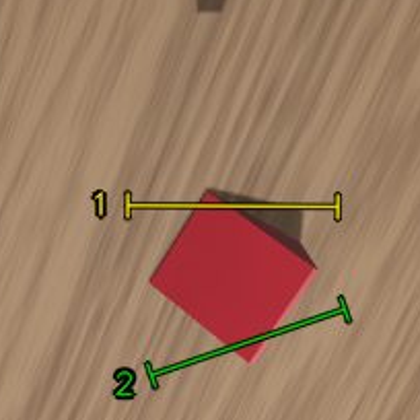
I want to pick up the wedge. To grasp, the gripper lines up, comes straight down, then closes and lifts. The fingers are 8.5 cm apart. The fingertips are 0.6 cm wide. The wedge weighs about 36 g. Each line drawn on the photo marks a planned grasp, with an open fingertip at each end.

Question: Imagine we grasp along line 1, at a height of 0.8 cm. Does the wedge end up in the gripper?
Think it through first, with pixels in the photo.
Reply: Open fingertips: [127, 205] and [337, 206]
Way in: clear.
The fingers overlap it by 0.5 cm from their tips.
They meet a corner or a slope.
That's too steep for friction to hold.
Answer: No.
